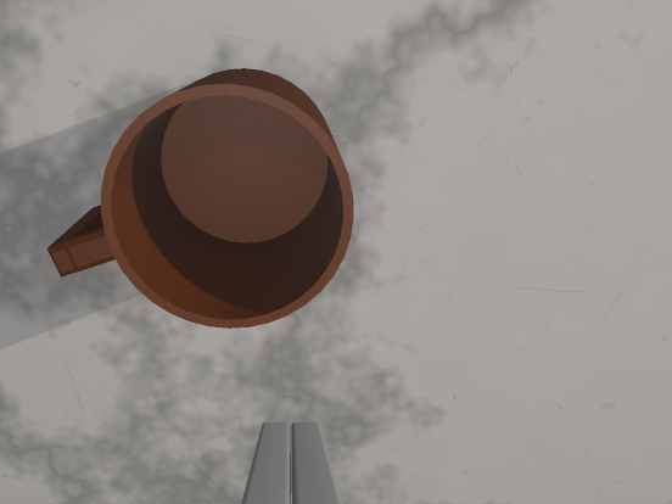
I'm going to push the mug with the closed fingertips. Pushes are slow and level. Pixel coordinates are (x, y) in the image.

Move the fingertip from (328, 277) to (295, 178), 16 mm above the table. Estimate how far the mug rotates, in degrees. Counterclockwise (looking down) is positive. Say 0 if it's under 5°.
23
